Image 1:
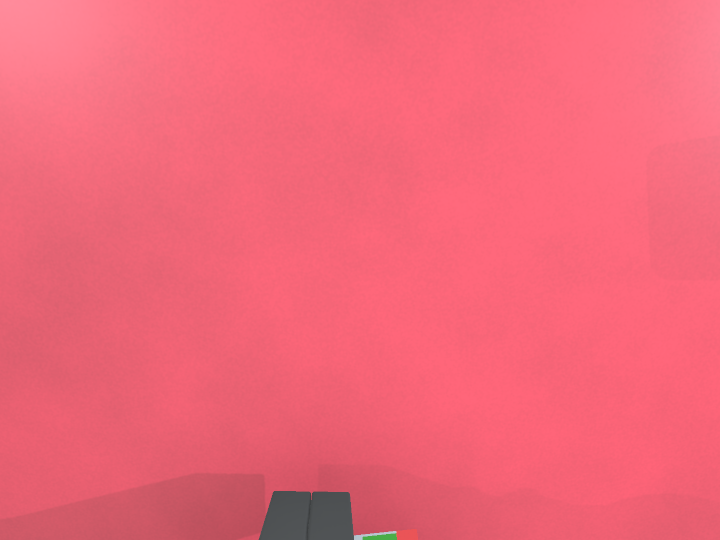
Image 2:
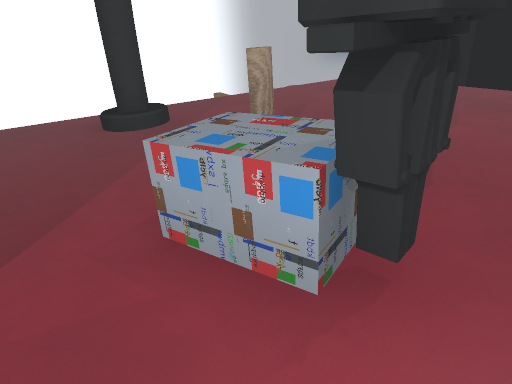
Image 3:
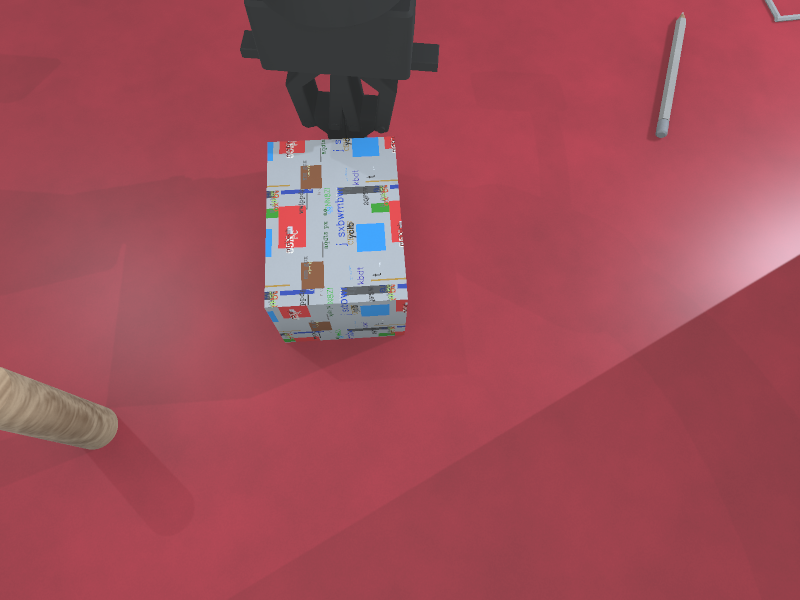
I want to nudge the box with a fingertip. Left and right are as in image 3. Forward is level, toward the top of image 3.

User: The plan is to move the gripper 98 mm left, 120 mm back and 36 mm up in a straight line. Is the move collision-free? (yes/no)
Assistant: no
